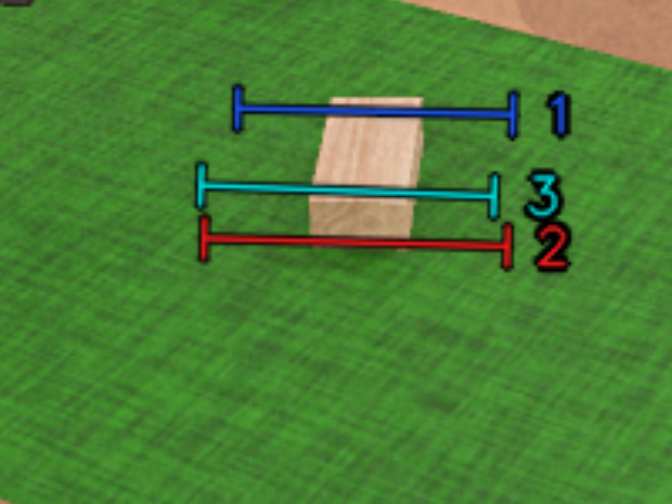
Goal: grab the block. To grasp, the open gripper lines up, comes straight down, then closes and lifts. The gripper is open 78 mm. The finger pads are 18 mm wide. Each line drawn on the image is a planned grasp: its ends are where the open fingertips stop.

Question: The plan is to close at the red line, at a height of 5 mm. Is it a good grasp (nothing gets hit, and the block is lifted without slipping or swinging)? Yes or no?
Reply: Yes
